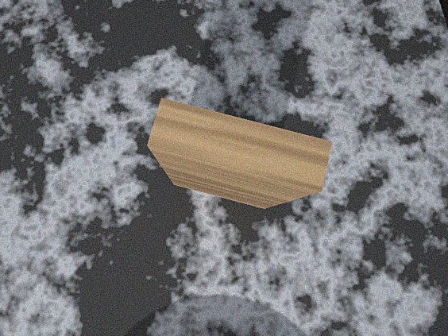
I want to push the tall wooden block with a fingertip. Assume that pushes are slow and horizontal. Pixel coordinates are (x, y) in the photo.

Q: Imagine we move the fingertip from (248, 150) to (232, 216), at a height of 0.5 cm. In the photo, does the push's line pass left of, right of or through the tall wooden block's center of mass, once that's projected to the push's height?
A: Right of it

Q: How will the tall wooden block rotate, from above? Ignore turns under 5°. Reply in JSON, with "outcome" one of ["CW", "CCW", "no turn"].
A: {"outcome": "CW"}
